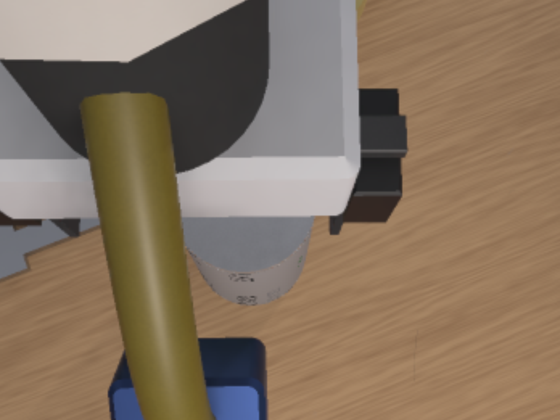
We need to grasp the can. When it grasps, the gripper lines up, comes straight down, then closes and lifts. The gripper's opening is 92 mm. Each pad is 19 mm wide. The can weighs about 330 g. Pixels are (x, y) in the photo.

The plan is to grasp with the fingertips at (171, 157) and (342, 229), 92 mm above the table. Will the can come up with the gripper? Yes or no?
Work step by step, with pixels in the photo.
Way in: clear.
The fingers overlap it by 30 mm from their tips.
Width at the pads: 65 mm
Once gripped, the pads press on it about 5° from head-on.
Weight: about 330 g
Center of mass: (248, 229), 13 mm horizontally from the middle of where it's gripped
The pads can hold that.
Answer: Yes
